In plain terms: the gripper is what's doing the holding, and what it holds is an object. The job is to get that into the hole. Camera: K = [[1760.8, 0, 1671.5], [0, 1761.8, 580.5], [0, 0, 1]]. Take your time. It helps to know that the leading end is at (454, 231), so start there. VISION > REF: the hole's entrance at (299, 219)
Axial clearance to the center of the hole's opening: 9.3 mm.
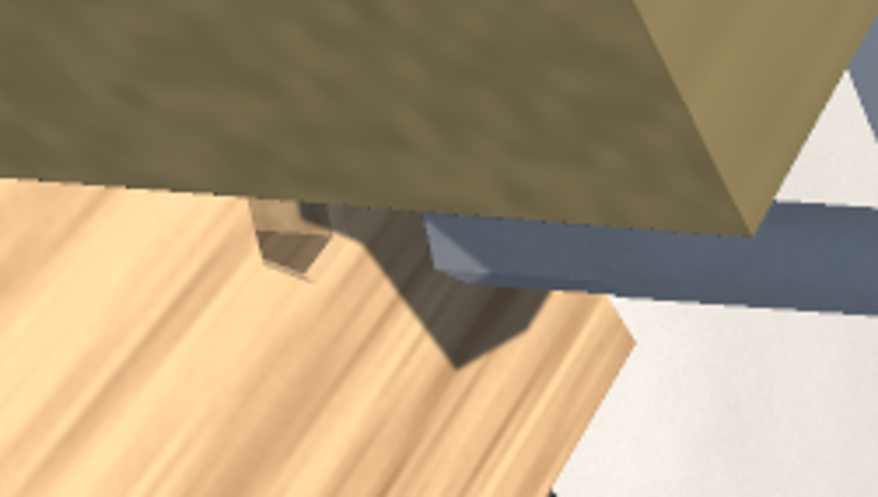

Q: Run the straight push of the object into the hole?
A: Yes. It's lined up and straight, so guide it straight in.
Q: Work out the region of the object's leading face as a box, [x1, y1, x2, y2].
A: [418, 179, 489, 282]
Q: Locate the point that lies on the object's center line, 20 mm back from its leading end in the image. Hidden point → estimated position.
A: (789, 255)
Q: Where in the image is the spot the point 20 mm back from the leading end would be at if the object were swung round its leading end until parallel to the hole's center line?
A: (789, 257)
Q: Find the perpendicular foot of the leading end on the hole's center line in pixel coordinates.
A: (455, 231)
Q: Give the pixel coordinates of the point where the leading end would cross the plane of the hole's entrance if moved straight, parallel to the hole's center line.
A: (299, 219)
